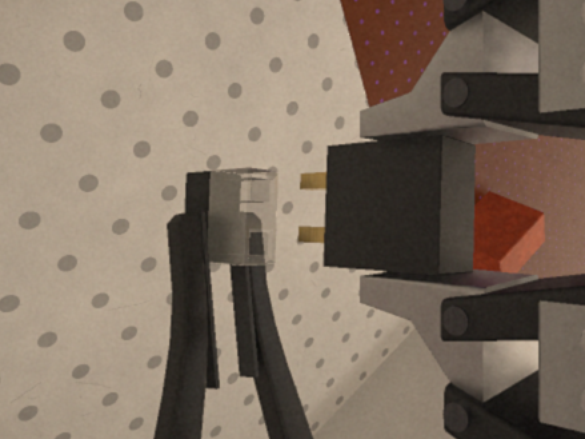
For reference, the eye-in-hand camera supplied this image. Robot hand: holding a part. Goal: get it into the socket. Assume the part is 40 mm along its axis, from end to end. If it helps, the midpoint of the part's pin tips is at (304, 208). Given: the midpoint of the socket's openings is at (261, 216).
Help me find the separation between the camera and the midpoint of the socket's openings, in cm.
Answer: 12.7 cm

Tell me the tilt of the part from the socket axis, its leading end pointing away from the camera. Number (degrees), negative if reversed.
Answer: -1

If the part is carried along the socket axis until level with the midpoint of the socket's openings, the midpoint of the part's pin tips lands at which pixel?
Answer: (291, 208)

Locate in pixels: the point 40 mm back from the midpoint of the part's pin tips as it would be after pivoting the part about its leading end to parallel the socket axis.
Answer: (455, 206)

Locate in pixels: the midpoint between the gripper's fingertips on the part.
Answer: (396, 206)

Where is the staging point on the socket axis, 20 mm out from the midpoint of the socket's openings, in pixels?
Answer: (326, 216)

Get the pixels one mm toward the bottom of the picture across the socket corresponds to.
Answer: 4.5

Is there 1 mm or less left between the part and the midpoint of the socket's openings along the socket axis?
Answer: No

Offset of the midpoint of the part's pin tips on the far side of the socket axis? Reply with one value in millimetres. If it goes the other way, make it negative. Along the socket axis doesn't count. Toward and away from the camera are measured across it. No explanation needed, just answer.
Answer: +8.9

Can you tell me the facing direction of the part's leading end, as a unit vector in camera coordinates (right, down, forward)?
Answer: [-0.80, 0.01, 0.60]

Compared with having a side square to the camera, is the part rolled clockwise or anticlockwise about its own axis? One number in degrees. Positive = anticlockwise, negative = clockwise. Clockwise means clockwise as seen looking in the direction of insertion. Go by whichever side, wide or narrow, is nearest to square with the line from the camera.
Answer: -4

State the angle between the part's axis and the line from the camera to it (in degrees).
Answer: 45°

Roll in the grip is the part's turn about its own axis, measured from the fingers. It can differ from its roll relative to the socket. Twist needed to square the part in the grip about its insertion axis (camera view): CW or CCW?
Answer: CCW

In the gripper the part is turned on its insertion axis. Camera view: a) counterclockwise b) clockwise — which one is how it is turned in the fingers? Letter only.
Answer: b

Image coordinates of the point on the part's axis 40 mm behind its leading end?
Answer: (457, 206)

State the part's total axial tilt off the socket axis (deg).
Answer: 1°
